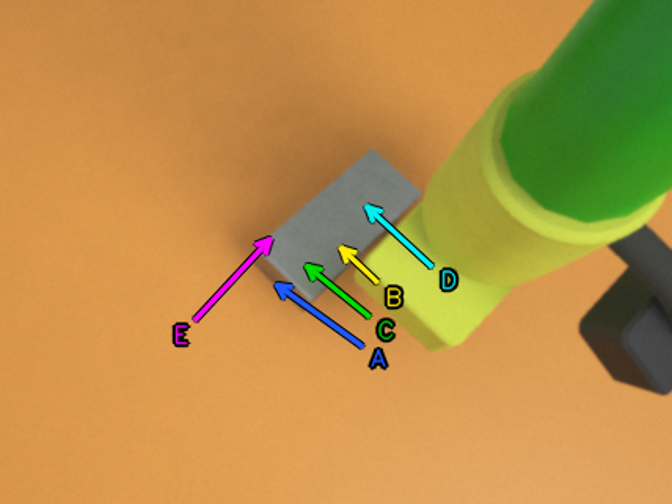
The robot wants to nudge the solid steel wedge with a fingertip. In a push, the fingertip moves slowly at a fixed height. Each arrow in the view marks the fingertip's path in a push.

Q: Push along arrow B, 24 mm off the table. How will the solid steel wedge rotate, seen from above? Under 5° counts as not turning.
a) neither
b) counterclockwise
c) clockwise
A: a
